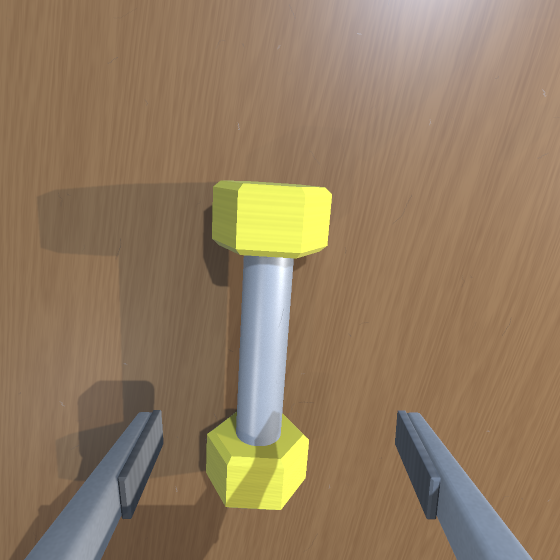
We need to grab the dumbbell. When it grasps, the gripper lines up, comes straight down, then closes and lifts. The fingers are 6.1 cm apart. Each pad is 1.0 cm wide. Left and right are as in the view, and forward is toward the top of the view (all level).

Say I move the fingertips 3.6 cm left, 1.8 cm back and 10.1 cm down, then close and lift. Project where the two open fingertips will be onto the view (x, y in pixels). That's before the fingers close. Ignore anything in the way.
[148, 341] and [269, 341]

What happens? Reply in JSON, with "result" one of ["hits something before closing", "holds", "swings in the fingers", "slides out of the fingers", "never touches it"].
{"result": "hits something before closing"}
